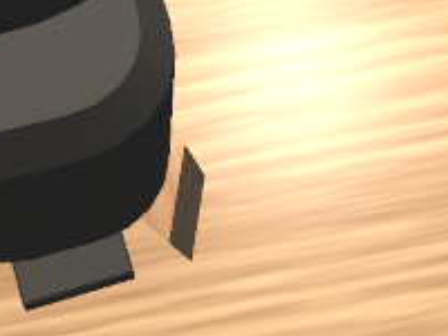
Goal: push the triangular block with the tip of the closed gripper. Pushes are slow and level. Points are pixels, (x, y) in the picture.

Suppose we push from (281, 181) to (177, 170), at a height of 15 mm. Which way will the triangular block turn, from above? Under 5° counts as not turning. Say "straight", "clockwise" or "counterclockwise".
counterclockwise

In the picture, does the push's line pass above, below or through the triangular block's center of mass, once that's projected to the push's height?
Above it

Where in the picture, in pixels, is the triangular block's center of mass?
(162, 201)
